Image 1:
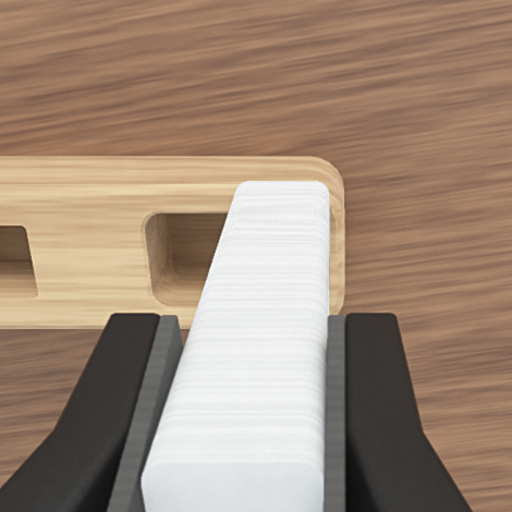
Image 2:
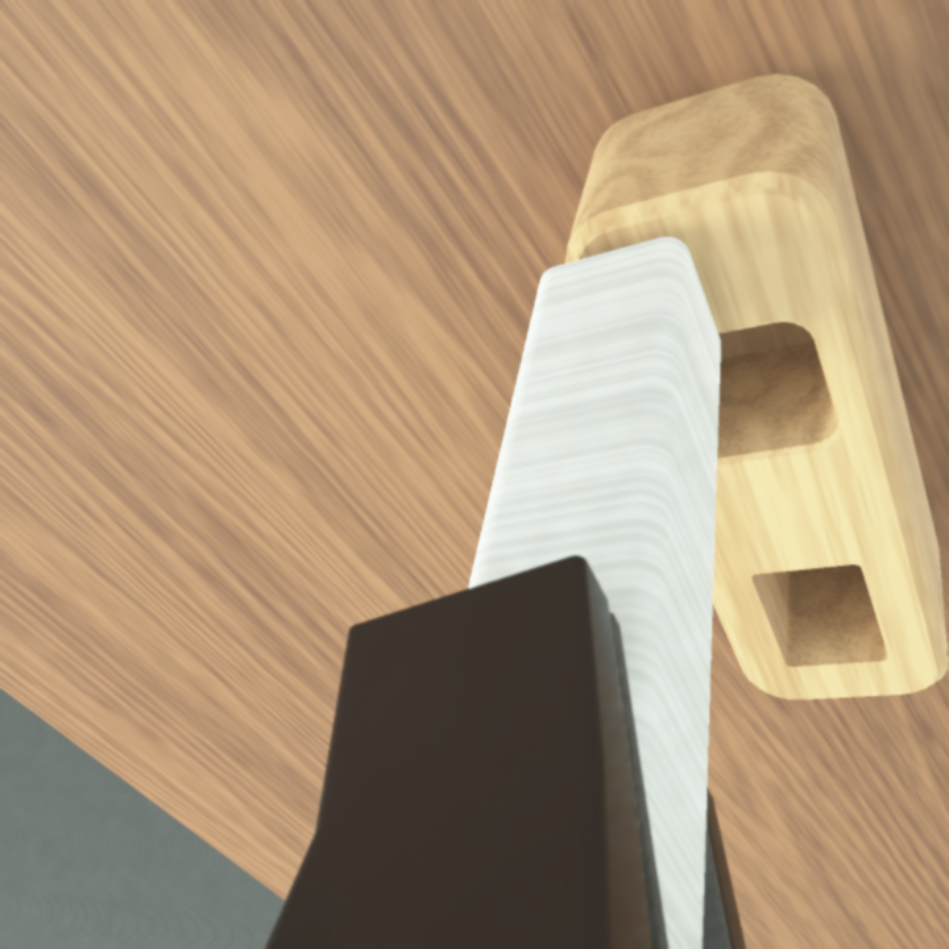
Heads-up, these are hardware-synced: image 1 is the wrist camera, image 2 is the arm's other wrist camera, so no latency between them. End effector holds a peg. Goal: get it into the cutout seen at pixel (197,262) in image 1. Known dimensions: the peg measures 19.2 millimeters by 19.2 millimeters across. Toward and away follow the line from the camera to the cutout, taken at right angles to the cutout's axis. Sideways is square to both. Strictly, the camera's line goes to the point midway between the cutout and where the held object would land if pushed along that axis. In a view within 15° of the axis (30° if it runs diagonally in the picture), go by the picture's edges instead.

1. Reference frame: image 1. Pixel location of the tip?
[283, 225]
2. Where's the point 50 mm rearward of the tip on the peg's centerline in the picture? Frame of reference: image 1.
[265, 347]
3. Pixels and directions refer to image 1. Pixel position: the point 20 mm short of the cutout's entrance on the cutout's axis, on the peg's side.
[180, 299]
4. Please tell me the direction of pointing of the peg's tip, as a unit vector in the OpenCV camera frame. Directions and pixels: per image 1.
[-0.01, -0.49, 0.87]
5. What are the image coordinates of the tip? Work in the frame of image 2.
[631, 314]
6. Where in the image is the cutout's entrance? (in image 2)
[743, 398]
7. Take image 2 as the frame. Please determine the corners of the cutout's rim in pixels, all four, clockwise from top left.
[641, 352], [807, 319], [843, 443], [688, 466]
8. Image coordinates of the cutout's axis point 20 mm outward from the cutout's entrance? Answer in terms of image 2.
[734, 504]
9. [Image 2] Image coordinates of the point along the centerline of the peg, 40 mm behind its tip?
[601, 543]
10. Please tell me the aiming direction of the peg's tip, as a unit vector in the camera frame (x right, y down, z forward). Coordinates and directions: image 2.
[0.17, -0.69, 0.70]
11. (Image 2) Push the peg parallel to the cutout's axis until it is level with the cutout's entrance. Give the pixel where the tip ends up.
[633, 302]
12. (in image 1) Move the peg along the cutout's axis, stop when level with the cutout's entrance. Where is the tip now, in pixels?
[284, 221]
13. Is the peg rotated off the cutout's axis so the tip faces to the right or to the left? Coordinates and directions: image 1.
Left
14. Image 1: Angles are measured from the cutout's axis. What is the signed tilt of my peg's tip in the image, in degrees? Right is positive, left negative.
-1.7°
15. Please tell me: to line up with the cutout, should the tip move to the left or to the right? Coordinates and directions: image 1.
Left
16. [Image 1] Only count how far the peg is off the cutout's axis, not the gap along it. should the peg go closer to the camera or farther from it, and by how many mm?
farther from the camera, 16 mm
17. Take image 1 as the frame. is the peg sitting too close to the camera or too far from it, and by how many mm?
too close to the camera, 16 mm
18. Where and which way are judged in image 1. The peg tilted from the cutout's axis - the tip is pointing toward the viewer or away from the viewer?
Toward
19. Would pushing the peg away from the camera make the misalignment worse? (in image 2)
No
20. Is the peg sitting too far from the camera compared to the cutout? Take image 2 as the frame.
No
